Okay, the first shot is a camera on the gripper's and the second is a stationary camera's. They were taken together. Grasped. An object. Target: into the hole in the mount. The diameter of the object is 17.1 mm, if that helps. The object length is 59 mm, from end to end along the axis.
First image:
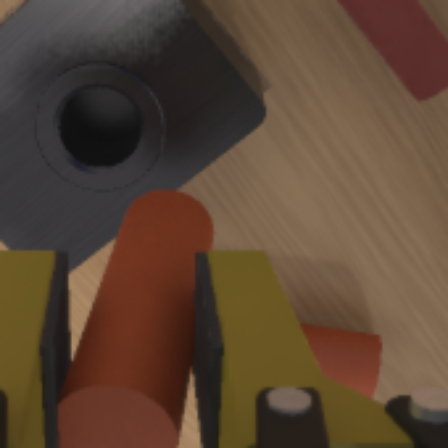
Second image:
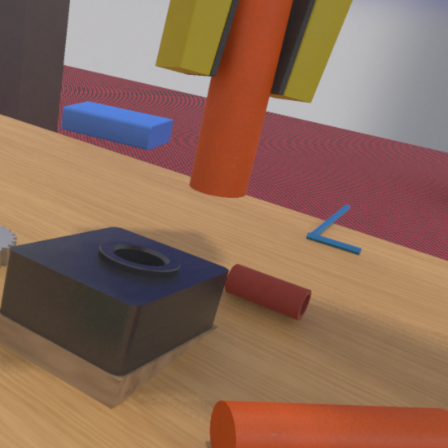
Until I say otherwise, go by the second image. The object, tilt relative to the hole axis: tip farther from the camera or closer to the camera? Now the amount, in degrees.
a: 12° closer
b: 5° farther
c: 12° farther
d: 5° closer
b

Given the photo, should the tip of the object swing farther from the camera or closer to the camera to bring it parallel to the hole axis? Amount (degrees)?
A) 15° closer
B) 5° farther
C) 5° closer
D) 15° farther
C

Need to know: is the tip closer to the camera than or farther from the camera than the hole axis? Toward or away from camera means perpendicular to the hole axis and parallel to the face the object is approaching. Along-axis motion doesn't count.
closer

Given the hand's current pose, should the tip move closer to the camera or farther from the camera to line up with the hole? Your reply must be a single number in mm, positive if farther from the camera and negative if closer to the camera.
3.0

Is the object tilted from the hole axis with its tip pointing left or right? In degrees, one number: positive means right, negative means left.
3

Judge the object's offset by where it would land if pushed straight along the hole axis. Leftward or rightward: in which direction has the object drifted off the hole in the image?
Rightward
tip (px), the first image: [168, 231]
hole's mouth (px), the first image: [99, 130]
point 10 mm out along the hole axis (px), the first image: [94, 146]
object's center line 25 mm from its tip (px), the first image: [149, 301]
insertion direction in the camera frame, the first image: [0.07, -0.47, 0.88]
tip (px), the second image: [217, 189]
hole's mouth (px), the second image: [139, 254]
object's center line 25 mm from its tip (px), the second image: [235, 106]
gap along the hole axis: 27.3 mm
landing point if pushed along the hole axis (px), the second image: [194, 271]
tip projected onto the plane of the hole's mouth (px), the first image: [172, 178]

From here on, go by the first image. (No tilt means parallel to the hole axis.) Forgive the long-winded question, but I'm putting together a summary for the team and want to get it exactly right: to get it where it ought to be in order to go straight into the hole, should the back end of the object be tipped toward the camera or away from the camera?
Toward

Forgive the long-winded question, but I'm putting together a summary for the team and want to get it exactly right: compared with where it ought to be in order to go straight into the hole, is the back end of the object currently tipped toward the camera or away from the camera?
Away
